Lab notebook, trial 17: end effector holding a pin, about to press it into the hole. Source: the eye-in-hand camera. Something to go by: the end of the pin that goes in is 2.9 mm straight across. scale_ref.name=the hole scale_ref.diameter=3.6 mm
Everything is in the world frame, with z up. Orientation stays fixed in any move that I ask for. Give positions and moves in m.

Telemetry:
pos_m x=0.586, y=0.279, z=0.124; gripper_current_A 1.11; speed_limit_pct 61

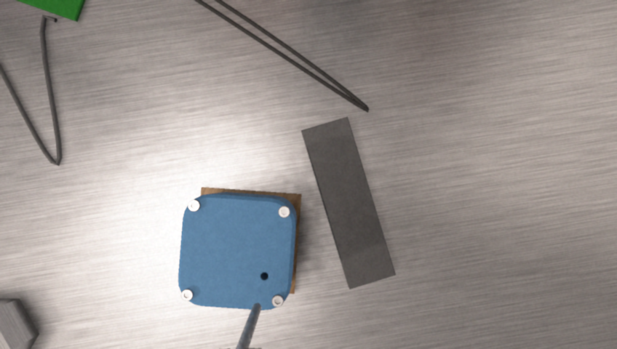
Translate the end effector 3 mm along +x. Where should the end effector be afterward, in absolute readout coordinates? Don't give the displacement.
x=0.589, y=0.279, z=0.124
